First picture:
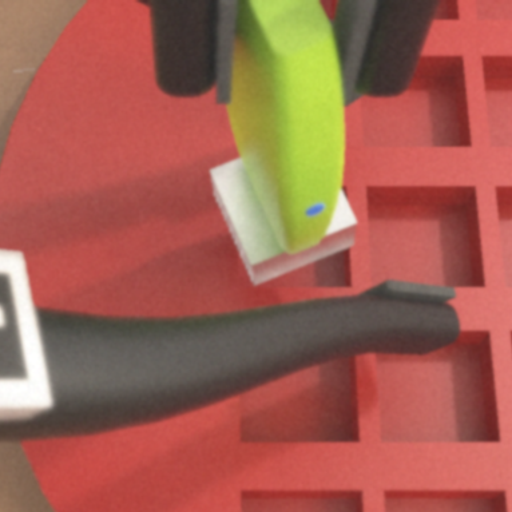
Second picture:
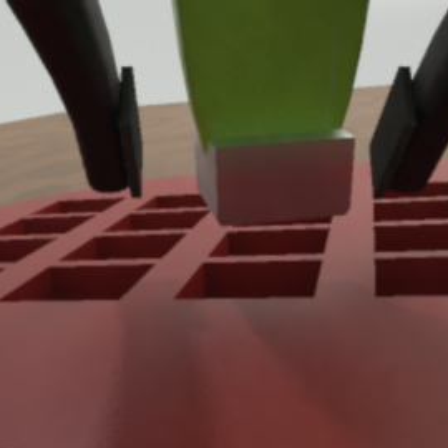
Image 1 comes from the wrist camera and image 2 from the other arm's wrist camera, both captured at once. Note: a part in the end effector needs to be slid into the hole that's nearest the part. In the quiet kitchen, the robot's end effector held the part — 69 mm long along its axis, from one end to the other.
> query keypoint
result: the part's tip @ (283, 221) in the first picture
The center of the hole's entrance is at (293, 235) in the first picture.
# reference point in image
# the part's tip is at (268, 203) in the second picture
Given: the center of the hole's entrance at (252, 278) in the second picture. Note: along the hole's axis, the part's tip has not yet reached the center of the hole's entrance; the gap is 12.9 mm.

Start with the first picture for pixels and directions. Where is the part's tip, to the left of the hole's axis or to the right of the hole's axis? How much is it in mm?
left, 2.4 mm
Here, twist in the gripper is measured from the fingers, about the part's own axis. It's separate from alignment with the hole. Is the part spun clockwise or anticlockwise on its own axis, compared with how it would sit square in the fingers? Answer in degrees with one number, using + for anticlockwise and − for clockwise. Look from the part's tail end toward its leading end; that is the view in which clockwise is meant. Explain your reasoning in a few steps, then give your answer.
Across its leading end, its midline runs from (236, 240) to (329, 202)
Square in the fingers, that would run from (233, 223) to (333, 219)
So it's rolled about 21° anticlockwise
Answer: +21
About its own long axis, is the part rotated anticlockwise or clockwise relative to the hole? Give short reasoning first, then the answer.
Across its leading end, its midline runs from (236, 240) to (329, 202)
Matched to the hole, that would run from (233, 223) to (333, 219)
So it's rolled about 21° anticlockwise
Answer: anticlockwise
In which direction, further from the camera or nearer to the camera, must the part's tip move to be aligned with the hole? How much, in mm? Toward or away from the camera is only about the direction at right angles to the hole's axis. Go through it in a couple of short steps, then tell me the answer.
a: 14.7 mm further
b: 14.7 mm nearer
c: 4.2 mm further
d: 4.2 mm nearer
The first picture: leading end at (283, 221), hole at (293, 235)
The second picture: leading end at (268, 203), hole at (252, 278)
Let g be the gap along the axis, d the offset away from the first picture's camera, and s the offset to the right in the first picture
s ≈ -2.4 mm
In the first picture it looks 2.2 mm out along the axis: 0.46 g + 0.89 d + 0.01 s = 2.2
In the second picture it looks 11.4 mm out along the axis: 0.96 g + 0.1 d + 0.26 s = 11.4
Solving: g = 13.0 mm, d = -4.2 mm
Answer: c
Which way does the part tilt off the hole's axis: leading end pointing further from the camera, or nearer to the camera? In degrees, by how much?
further, 5 deg
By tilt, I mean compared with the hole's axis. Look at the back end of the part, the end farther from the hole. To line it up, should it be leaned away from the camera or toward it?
Away
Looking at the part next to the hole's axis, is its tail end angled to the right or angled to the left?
left
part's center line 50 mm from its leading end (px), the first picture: (277, 71)
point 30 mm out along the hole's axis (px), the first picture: (309, 155)
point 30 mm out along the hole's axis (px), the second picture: (242, 85)
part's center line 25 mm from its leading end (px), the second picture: (269, 22)
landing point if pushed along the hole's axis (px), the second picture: (271, 283)
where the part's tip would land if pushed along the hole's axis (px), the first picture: (277, 252)
